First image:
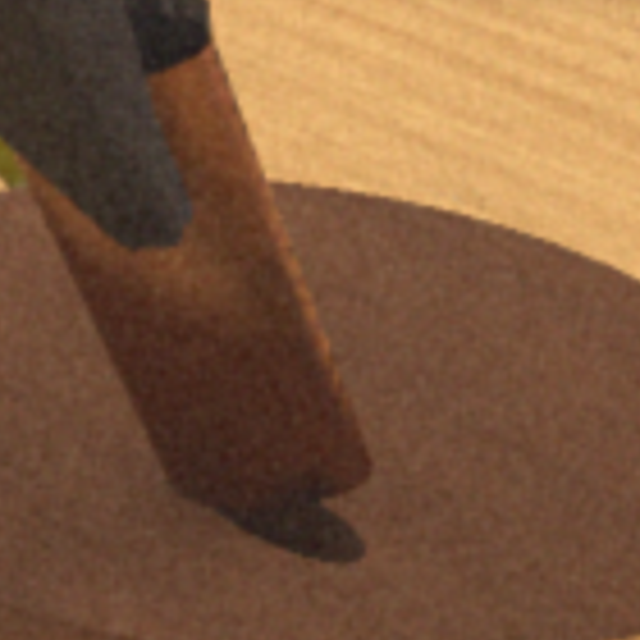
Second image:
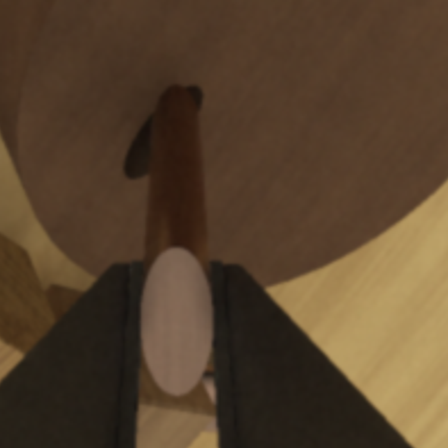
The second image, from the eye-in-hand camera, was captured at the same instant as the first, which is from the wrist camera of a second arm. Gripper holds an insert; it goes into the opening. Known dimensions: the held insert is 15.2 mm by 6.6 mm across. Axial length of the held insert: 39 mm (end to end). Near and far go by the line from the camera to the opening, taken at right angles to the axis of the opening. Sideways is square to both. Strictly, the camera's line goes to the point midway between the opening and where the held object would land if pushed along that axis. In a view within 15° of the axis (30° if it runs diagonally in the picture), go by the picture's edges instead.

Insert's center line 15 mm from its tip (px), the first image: (209, 330)
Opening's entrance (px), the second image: (163, 133)
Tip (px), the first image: (269, 473)
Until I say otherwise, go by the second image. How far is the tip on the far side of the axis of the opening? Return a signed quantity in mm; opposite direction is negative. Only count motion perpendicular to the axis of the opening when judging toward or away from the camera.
-1
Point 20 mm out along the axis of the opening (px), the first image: (307, 254)
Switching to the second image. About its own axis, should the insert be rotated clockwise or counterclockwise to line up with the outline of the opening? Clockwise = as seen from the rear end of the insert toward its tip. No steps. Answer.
Clockwise
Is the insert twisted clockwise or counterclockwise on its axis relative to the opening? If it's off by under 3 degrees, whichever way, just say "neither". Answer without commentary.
Counterclockwise
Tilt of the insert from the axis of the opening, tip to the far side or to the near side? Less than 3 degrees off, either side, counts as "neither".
Far side
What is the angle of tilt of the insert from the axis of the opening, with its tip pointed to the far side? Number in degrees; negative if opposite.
27
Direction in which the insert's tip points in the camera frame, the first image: [0.28, 0.63, 0.72]
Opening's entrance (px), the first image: (276, 513)
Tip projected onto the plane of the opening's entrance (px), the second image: (167, 126)
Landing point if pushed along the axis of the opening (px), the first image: (265, 506)
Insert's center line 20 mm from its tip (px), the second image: (176, 216)
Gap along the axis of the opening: 3 mm
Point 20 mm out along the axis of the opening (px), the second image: (231, 241)
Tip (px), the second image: (176, 139)
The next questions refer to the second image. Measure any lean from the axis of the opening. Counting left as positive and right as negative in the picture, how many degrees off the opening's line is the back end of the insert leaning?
13°
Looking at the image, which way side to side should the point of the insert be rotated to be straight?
Left
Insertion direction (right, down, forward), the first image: [-0.10, 0.88, 0.47]
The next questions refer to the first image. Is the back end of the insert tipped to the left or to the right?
left
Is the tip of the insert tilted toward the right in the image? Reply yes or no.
yes
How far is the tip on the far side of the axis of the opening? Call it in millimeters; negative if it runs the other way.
1
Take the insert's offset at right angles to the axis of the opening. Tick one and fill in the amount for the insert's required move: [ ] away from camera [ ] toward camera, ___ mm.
Toward camera, 1 mm
